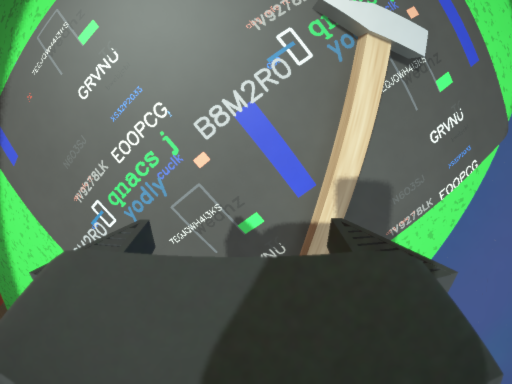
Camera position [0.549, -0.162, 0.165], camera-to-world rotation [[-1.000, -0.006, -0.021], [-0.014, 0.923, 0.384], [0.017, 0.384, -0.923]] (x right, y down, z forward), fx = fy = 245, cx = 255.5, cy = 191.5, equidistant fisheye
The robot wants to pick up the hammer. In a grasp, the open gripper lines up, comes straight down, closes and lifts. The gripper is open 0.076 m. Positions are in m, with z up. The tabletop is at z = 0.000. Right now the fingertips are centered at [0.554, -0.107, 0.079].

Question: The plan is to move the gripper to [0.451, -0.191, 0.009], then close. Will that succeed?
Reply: Yes.

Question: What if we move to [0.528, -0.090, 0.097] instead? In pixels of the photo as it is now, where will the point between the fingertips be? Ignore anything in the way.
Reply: [304, 293]

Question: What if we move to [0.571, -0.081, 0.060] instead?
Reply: [209, 255]

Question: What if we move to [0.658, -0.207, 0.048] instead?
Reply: [61, 37]

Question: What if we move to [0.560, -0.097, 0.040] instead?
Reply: [231, 212]

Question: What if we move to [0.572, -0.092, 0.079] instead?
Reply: [200, 261]

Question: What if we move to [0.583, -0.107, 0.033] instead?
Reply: [193, 191]

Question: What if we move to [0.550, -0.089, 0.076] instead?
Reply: [247, 263]
